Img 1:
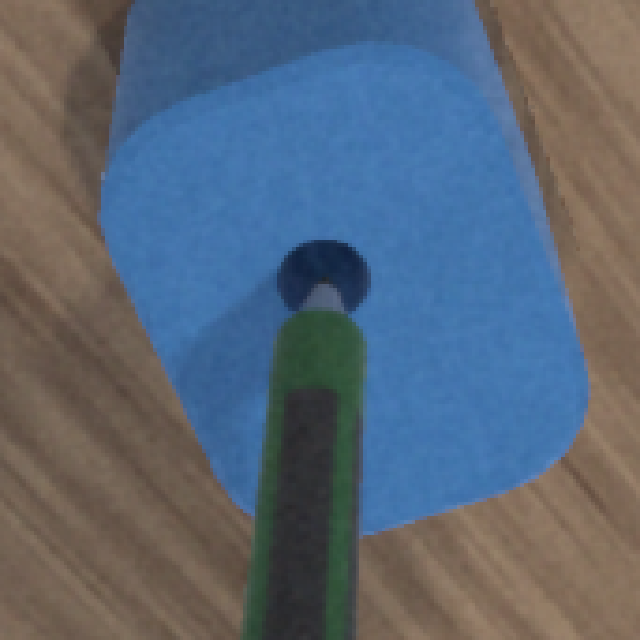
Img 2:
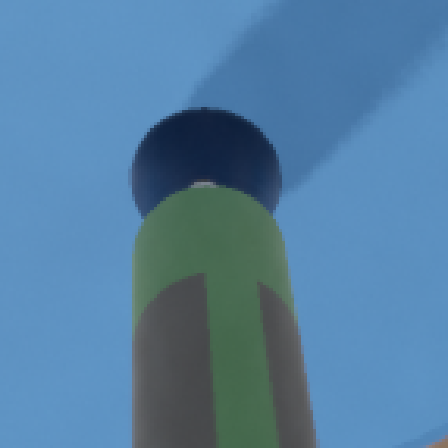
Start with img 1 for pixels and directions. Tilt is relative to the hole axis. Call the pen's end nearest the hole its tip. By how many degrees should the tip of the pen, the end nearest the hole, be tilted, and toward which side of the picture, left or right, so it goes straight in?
4° to the left

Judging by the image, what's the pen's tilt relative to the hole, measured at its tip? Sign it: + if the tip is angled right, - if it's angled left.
4°

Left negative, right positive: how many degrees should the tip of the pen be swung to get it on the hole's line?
-4°
